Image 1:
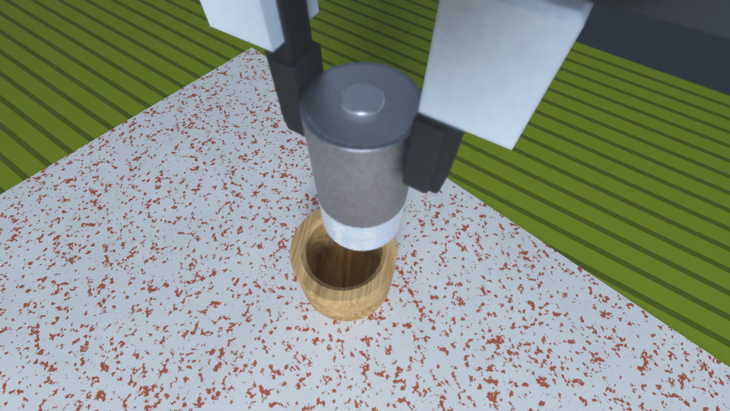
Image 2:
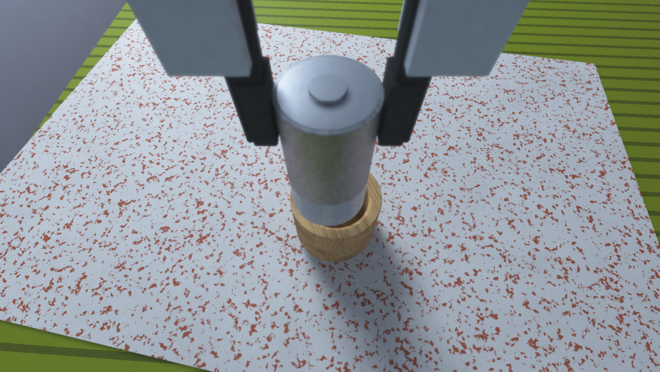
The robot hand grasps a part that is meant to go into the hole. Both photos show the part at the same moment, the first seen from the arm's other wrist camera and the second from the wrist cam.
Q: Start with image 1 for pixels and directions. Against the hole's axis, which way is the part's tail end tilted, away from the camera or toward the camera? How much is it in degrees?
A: 0°
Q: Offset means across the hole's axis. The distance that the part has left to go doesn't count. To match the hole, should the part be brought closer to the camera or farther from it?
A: Closer
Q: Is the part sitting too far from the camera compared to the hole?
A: Yes
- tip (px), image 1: (362, 214)
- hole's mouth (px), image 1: (343, 248)
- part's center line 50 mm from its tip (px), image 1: (362, 130)
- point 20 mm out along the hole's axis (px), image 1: (341, 228)
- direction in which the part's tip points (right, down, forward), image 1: [0.00, 0.50, 0.86]
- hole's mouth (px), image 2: (335, 195)
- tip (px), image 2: (328, 193)
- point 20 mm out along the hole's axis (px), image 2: (336, 175)
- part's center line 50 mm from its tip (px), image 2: (328, 117)
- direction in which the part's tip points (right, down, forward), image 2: [0.00, 0.51, 0.86]
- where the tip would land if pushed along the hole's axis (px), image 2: (328, 212)
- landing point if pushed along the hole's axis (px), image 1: (362, 235)
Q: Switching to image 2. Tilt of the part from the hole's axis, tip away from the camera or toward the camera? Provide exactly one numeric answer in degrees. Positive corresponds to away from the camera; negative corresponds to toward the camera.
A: 0
